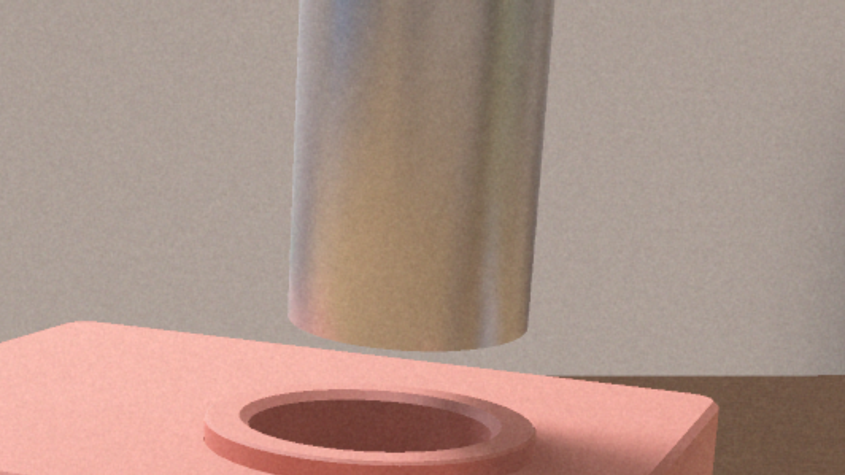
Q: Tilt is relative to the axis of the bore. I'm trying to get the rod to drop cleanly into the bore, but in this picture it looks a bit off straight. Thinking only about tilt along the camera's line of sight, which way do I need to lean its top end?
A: Away from the camera
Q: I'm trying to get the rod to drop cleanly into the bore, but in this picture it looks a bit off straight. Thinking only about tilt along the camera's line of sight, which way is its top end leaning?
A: Toward the camera
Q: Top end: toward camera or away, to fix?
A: away
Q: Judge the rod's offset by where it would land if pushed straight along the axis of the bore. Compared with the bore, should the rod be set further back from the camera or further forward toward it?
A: Further forward
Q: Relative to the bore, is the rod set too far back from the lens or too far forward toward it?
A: Too far back from the lens, 4.1 mm.
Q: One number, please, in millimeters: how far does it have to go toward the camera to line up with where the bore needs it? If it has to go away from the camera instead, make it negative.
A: +4.1 mm
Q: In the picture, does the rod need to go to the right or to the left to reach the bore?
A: It needs to go to the left.
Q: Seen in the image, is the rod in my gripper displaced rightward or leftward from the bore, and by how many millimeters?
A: Rightward, 4.0 mm
